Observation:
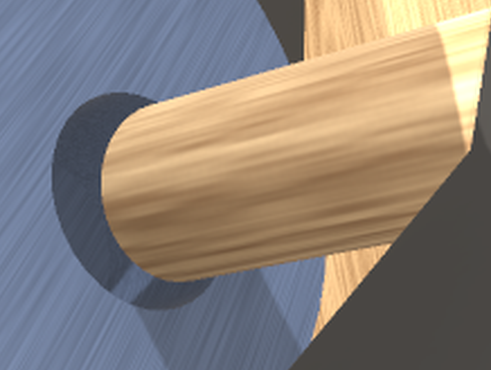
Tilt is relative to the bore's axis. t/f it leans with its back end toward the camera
true
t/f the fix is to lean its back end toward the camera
false
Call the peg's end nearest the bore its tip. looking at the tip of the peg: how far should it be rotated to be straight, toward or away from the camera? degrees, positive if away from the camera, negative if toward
-7°
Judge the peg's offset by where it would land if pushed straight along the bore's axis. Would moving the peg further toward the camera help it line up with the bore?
Yes
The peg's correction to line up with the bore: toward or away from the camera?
Toward
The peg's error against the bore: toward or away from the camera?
Away
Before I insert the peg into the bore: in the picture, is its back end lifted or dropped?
Dropped
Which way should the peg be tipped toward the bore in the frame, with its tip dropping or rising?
dropping
